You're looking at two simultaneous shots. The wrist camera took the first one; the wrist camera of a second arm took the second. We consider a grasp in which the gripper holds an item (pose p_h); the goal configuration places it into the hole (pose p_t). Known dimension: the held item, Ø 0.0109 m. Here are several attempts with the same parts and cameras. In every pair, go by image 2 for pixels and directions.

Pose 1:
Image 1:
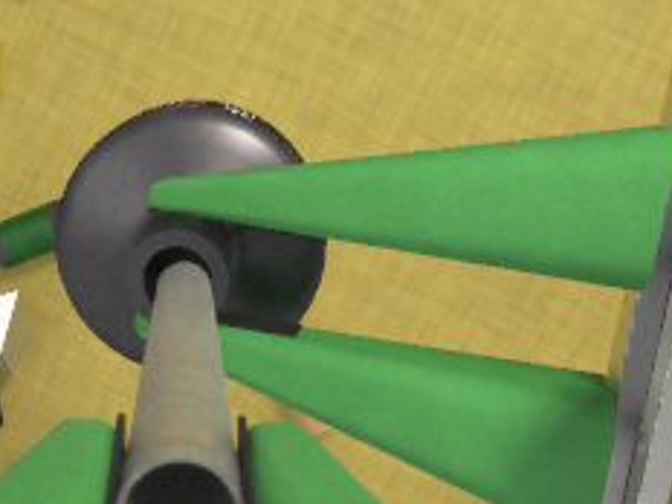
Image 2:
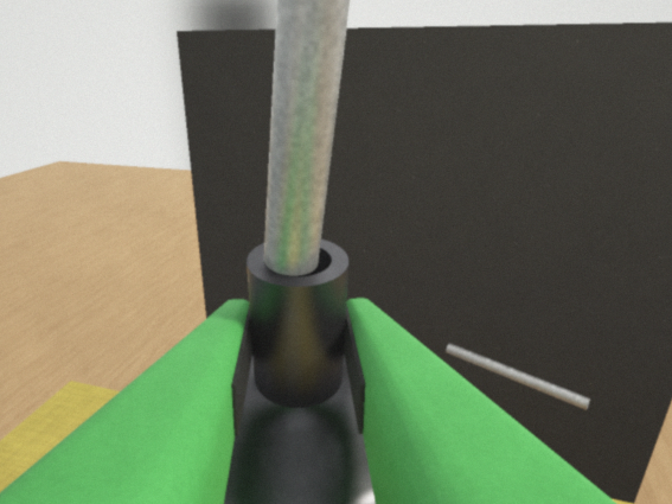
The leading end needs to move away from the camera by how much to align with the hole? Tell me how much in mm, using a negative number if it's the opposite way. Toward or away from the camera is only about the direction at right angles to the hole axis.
1.6
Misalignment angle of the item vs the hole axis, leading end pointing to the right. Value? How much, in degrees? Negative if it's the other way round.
-4.9

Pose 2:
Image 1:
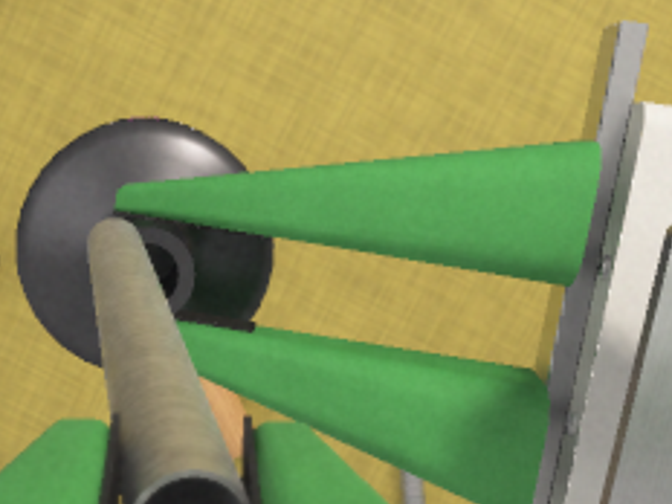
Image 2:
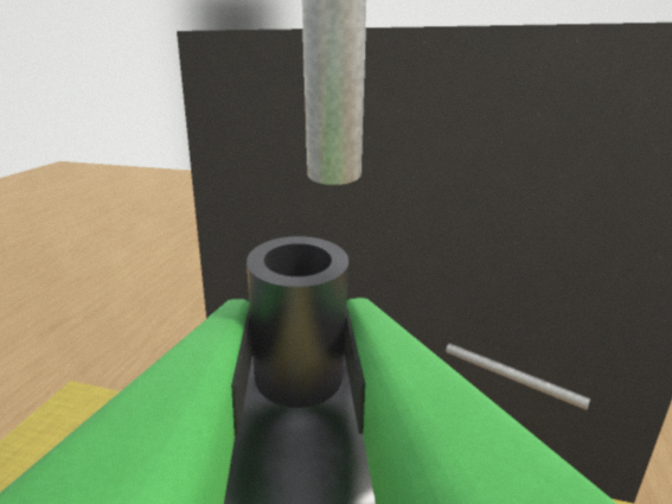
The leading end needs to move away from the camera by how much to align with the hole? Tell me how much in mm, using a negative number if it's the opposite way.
-7.9
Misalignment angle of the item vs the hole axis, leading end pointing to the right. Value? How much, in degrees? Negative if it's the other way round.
1.9

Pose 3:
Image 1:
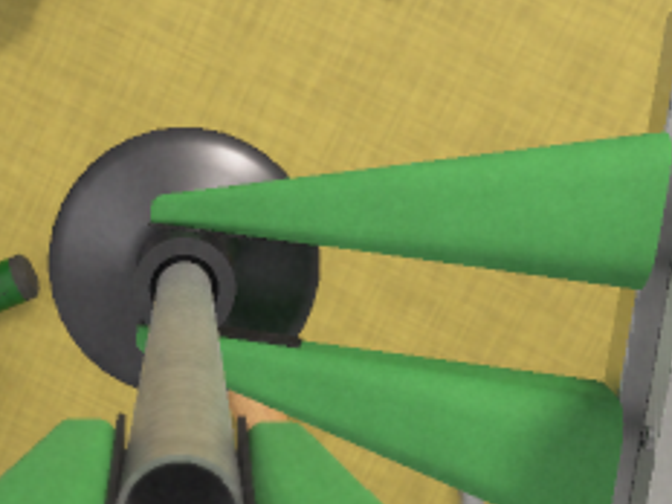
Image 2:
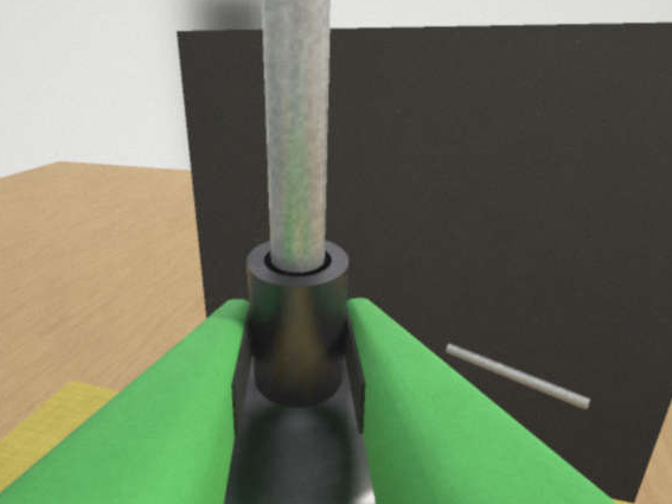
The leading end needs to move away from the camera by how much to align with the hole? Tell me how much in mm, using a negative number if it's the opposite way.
0.0
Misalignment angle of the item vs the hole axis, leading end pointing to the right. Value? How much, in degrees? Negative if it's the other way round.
0.0

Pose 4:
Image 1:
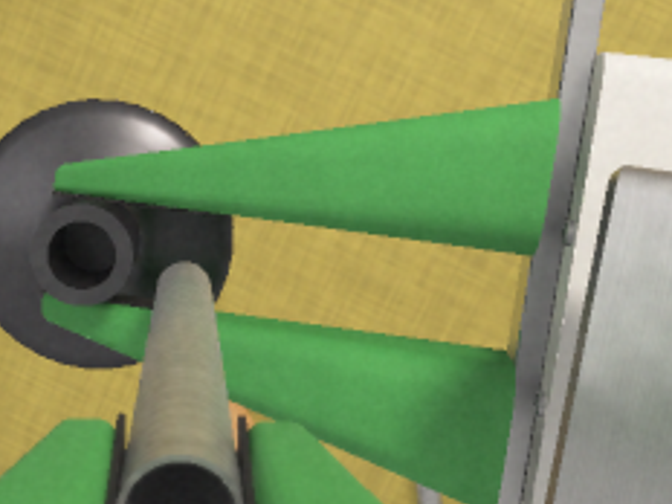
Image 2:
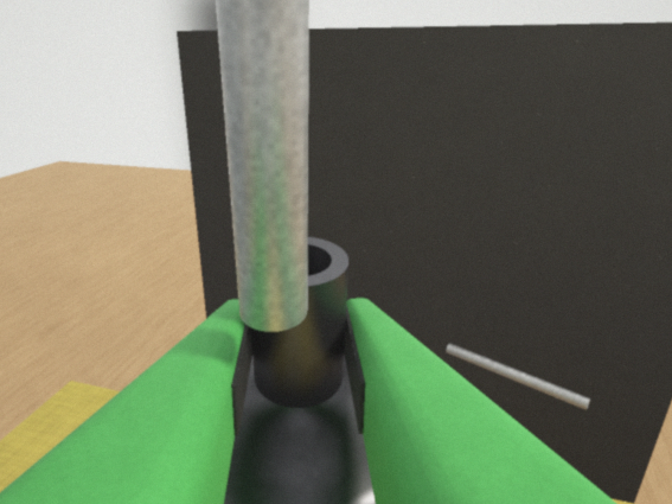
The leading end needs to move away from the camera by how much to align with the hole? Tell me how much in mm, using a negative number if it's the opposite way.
21.3
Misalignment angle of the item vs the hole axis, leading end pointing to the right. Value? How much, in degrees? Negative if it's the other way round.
0.0
